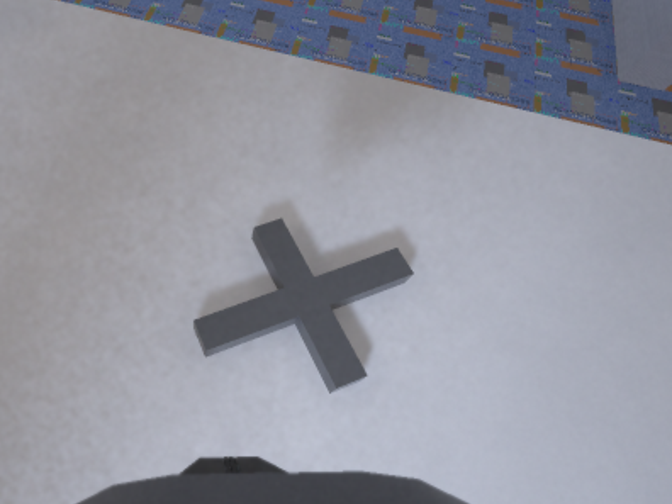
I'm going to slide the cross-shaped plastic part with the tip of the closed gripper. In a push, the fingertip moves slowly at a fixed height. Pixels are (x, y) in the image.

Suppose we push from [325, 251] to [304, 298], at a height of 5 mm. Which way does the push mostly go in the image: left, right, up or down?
down

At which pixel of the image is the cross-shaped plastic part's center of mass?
[304, 300]

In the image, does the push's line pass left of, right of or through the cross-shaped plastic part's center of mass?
Through it

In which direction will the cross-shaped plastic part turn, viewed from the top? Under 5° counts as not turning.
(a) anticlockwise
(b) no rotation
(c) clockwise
b
